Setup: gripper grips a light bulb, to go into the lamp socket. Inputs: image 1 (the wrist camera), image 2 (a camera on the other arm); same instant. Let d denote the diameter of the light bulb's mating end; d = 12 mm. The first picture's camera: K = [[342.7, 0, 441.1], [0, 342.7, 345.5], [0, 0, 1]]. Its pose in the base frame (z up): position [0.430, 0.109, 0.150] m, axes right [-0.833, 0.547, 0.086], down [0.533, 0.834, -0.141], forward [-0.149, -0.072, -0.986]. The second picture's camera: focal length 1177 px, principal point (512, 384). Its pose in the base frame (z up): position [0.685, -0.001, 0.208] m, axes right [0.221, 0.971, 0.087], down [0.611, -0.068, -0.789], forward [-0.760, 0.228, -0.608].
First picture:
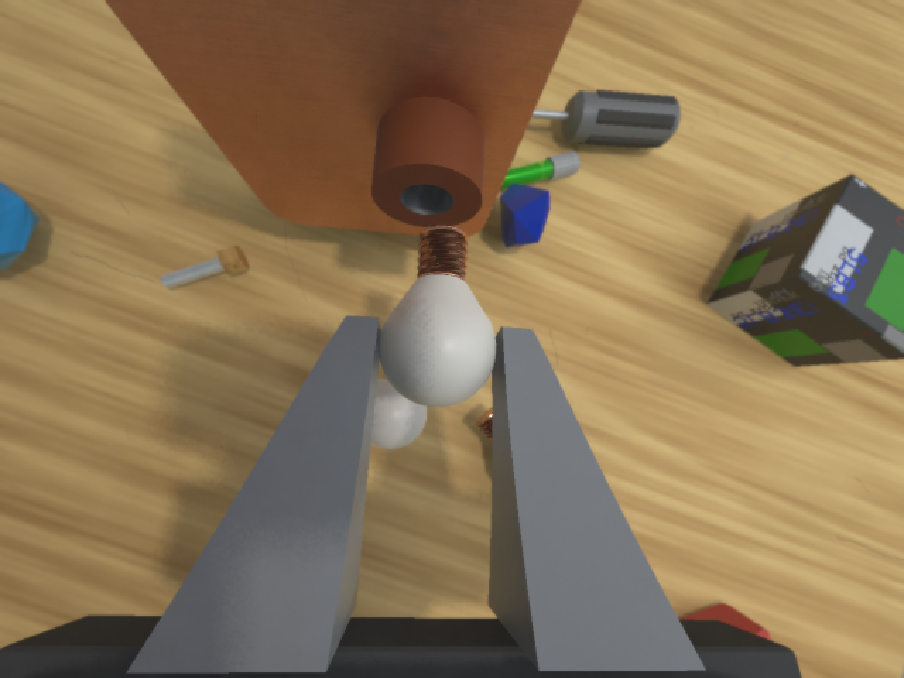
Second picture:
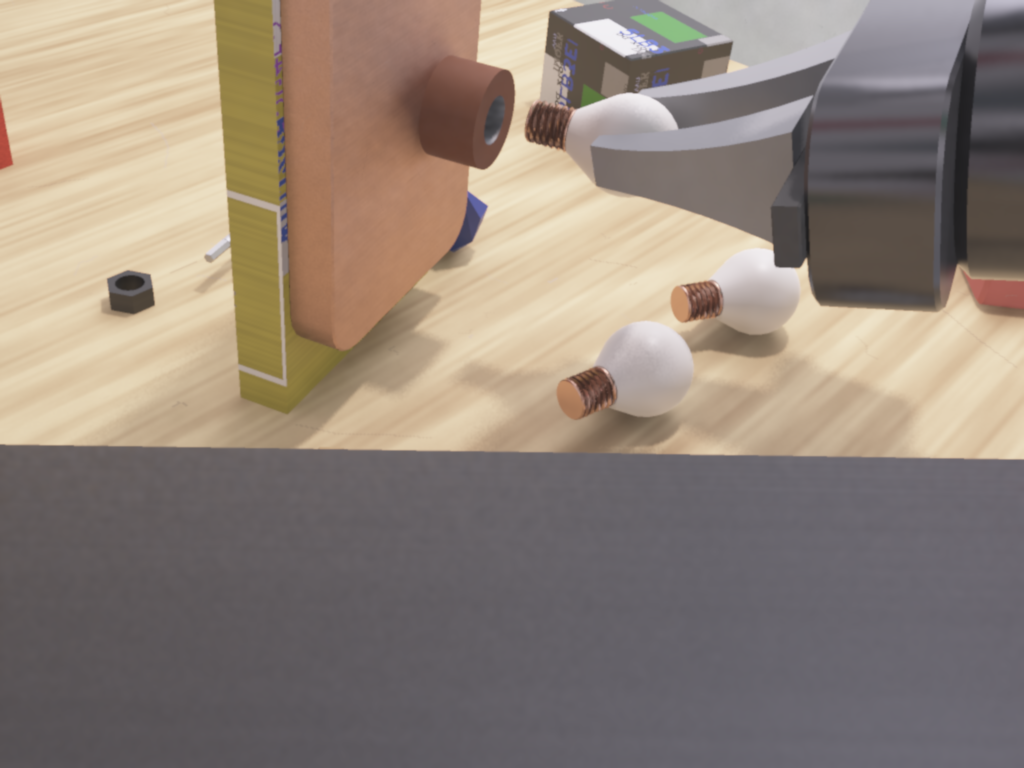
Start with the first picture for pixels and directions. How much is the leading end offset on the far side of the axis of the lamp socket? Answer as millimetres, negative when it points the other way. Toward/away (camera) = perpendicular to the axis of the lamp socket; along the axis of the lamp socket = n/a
-0.5
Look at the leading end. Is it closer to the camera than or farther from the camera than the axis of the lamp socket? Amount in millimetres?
closer, 0.5 mm
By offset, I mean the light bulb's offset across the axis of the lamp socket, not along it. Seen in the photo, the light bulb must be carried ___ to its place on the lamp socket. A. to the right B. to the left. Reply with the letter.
B
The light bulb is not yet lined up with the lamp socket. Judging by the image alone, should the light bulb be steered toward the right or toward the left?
Toward the left
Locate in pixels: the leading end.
(443, 235)
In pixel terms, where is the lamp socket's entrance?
(427, 200)
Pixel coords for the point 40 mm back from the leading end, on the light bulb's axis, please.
(434, 402)
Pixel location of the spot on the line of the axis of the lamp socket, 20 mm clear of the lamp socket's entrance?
(421, 278)
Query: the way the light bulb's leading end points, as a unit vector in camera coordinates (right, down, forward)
[0.05, -0.99, 0.15]
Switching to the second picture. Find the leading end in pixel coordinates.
(532, 120)
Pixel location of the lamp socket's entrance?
(494, 120)
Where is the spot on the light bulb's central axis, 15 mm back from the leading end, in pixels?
(584, 134)
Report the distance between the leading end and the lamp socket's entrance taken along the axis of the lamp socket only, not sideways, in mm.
9.1 mm
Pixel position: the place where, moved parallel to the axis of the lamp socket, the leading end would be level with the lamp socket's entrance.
(501, 112)
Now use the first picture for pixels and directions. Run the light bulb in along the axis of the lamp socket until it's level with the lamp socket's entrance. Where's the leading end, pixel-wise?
(445, 201)
